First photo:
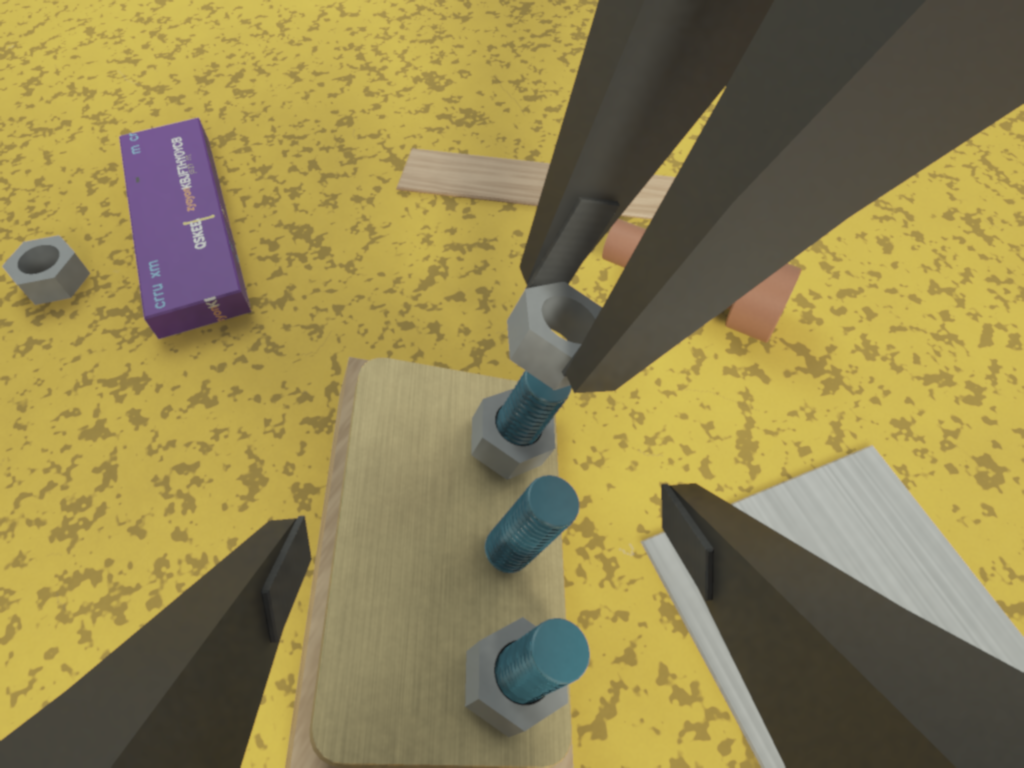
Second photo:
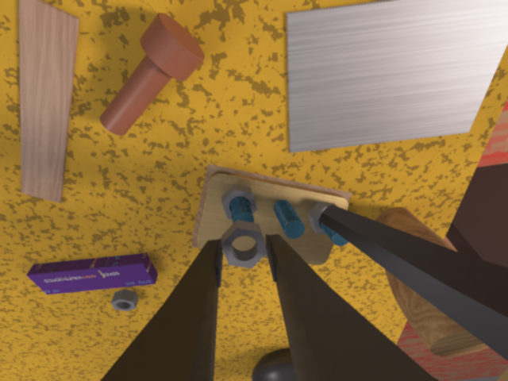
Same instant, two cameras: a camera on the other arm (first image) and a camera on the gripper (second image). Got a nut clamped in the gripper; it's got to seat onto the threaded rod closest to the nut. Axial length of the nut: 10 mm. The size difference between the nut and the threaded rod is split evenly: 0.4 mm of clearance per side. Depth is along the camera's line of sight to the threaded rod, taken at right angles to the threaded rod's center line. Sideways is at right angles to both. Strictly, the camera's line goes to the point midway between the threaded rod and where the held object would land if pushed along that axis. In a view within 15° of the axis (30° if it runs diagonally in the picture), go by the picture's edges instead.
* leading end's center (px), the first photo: (549, 350)
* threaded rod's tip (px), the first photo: (548, 380)
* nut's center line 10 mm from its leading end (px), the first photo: (569, 319)
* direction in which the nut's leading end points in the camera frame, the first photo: [-0.39, 0.58, 0.71]
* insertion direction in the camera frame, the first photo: [-0.32, 0.52, 0.79]
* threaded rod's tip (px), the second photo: (243, 221)
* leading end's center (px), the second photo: (243, 239)
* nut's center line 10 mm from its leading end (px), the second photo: (244, 248)
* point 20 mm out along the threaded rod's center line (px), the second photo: (248, 241)
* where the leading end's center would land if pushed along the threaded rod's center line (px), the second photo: (241, 228)
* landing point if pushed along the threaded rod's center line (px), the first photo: (531, 376)
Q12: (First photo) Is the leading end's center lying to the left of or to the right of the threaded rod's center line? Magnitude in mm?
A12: left, 3.8 mm
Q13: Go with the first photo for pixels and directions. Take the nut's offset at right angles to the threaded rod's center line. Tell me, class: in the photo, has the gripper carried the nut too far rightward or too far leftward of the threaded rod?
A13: It has carried it too far leftward.
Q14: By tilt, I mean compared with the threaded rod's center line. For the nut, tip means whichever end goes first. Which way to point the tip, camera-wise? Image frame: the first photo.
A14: Away from the camera.
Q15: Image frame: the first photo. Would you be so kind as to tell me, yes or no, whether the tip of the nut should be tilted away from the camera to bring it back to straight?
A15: Yes
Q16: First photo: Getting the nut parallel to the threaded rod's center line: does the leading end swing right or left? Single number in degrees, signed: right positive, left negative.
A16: 1
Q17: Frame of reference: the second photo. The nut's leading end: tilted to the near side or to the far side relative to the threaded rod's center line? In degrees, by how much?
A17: far side, 6°
